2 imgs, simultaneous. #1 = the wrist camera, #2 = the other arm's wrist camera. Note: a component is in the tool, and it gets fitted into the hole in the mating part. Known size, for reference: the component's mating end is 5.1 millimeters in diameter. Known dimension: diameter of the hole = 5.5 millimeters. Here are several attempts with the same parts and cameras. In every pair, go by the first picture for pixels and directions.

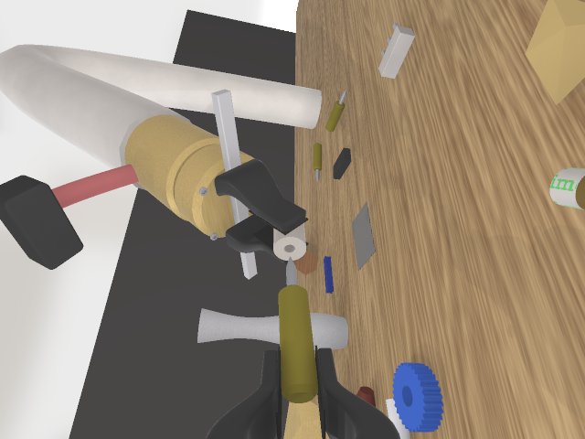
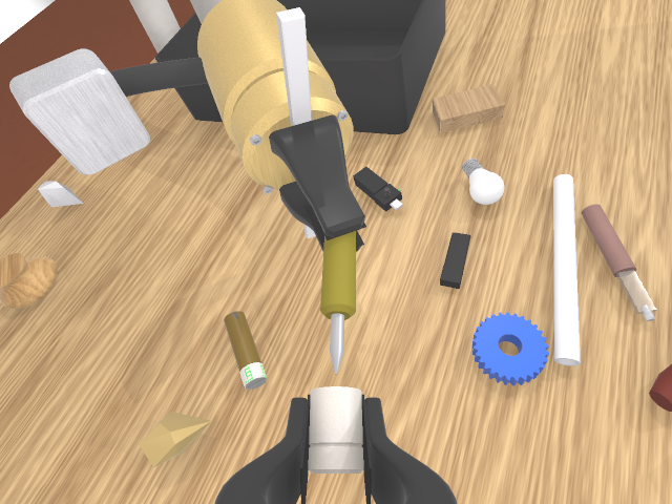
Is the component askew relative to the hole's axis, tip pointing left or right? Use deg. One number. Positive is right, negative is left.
-2

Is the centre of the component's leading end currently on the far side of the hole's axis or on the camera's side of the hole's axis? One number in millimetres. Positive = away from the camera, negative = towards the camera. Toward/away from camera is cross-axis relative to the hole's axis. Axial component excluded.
0.0

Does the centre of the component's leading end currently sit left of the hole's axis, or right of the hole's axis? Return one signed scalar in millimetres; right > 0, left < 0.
+0.1

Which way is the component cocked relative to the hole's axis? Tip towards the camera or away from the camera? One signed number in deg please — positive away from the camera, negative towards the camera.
-2

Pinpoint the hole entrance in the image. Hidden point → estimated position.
x=289, y=249

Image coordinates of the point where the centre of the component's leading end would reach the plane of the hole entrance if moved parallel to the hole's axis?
x=290, y=249

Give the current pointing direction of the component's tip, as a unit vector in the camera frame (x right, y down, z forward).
[-0.06, -0.65, 0.76]

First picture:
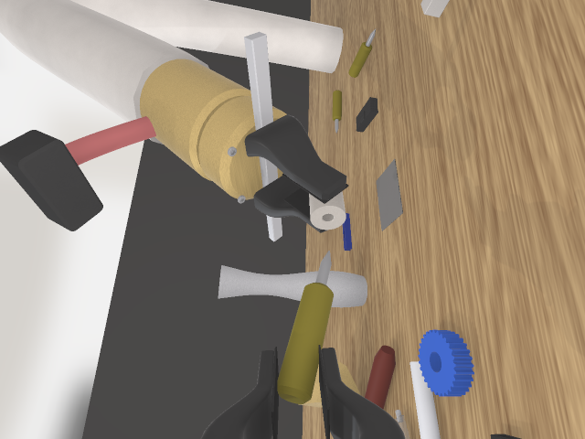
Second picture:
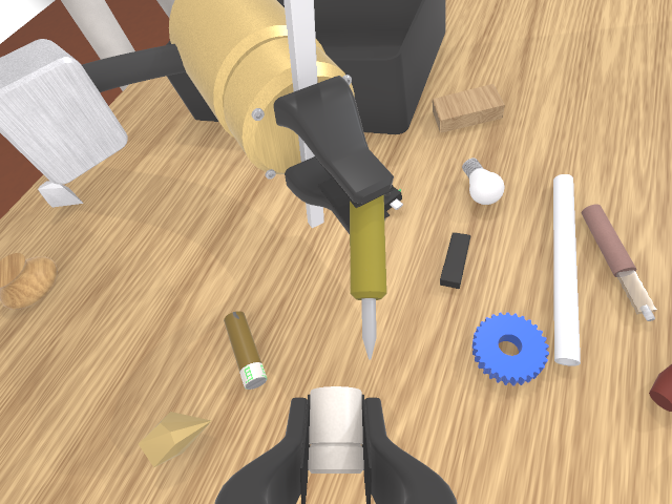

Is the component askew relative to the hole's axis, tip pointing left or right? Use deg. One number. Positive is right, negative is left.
+16

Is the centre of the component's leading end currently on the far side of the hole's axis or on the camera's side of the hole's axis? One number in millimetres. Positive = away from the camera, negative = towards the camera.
+11.9

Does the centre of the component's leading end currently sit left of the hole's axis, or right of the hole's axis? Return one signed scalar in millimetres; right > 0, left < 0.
-1.0

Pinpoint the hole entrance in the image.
x=328, y=218

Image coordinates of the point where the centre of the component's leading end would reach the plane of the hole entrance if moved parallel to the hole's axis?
x=327, y=234

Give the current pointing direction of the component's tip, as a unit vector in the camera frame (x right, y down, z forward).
[0.27, -0.72, 0.64]

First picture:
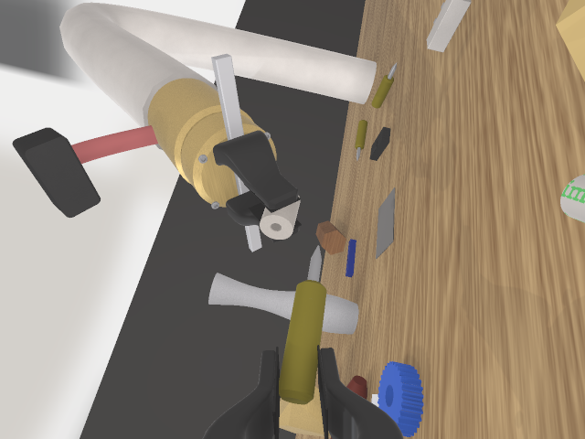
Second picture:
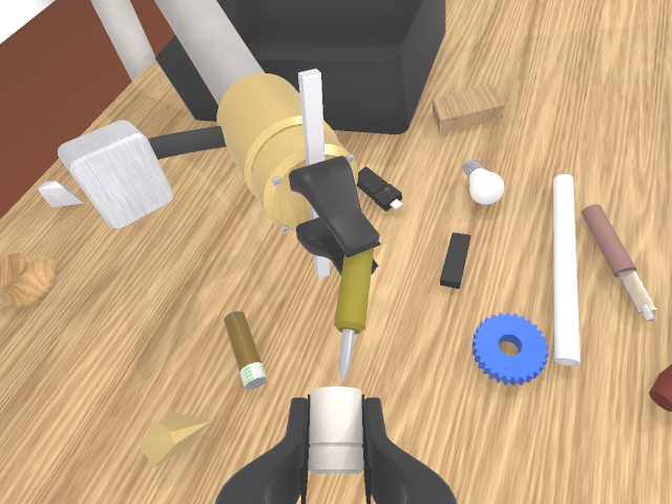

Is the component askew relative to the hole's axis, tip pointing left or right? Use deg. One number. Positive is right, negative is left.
-1

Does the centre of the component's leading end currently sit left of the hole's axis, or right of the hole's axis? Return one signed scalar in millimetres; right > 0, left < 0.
+22.3

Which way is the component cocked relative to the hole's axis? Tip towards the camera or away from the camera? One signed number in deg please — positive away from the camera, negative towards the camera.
-8

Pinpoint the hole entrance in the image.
x=276, y=227

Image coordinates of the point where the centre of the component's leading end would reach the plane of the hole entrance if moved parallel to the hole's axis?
x=320, y=235

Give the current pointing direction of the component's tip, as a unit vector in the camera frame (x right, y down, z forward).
[0.18, -0.77, 0.61]

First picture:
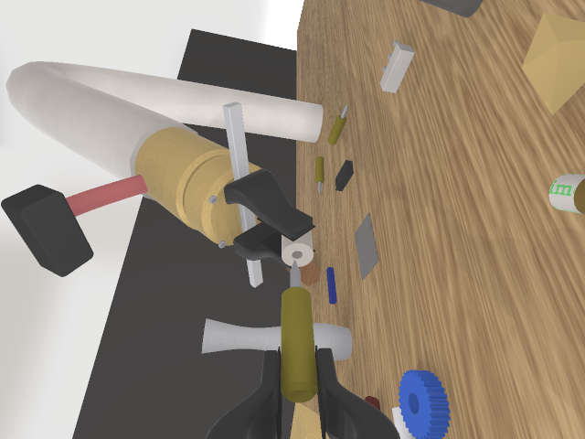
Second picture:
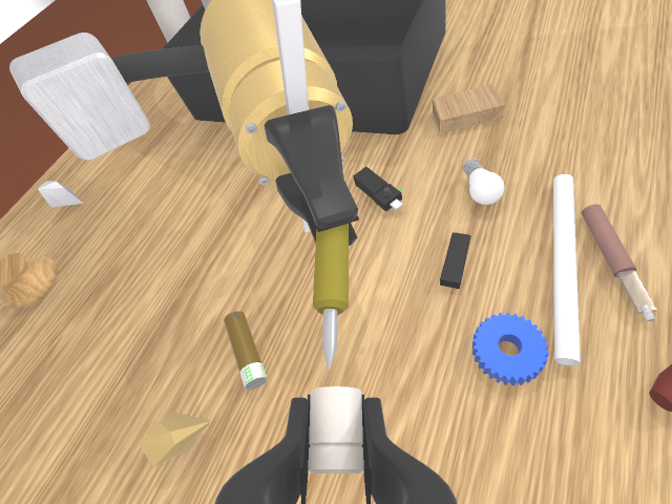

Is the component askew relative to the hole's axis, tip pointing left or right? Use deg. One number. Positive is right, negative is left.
0

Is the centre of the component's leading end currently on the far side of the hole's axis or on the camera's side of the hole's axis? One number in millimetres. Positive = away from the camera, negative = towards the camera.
-2.4

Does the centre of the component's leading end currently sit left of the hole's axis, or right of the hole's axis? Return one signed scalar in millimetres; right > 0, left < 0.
-1.6

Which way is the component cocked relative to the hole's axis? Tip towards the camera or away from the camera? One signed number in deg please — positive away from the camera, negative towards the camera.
-1

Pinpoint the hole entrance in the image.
x=297, y=255

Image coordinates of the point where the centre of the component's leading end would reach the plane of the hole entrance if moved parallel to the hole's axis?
x=294, y=252

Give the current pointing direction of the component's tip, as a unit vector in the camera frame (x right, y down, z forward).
[-0.02, -0.60, 0.80]
